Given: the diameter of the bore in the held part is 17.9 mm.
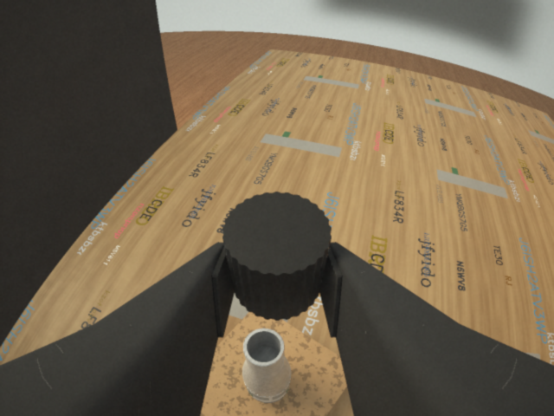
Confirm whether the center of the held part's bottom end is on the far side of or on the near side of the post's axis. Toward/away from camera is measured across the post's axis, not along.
Near side
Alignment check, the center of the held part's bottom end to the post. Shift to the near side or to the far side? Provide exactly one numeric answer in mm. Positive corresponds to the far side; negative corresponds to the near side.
+0.7
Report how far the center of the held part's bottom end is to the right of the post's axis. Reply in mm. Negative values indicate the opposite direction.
+5.3
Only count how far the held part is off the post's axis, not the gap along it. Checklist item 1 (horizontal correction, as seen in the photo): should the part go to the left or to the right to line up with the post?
Left
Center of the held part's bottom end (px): (277, 280)
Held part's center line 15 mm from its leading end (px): (277, 245)
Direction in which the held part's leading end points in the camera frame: [0.00, 0.71, 0.71]
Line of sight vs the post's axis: 20.0°
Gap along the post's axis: 52.3 mm
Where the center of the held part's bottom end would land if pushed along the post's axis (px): (277, 347)
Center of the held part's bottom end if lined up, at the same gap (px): (256, 279)
